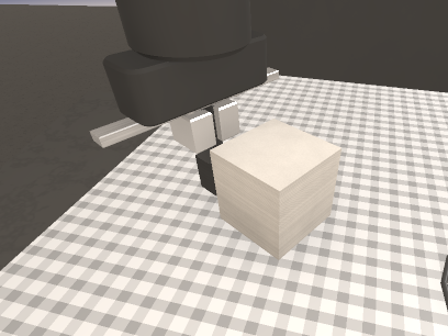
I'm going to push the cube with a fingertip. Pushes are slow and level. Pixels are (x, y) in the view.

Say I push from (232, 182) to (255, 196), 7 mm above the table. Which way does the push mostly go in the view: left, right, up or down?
right

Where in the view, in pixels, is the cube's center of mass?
(276, 185)

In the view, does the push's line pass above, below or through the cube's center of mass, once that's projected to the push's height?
Through it

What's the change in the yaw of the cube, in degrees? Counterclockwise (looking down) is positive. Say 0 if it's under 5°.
0
